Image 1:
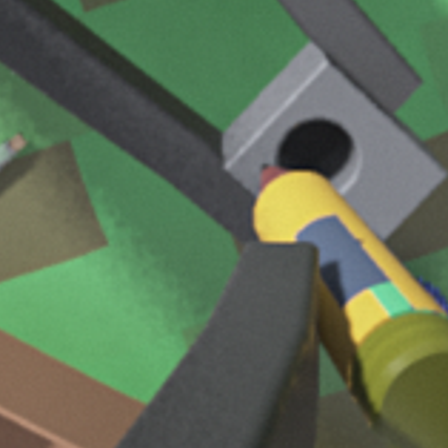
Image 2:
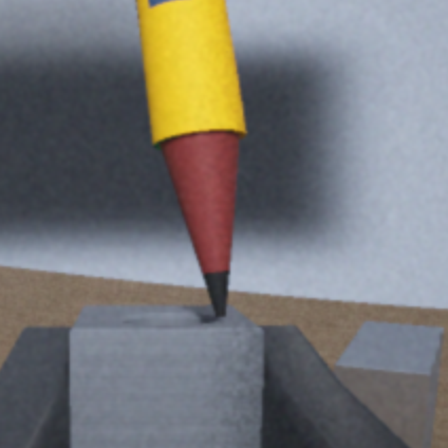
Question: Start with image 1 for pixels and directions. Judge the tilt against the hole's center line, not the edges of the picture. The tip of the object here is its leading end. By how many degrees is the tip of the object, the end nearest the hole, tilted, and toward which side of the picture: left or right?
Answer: 8° to the left
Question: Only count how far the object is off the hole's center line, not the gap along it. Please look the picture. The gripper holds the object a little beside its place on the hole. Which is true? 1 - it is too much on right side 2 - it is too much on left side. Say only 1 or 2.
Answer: 2
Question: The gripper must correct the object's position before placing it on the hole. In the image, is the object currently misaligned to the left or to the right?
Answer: To the left
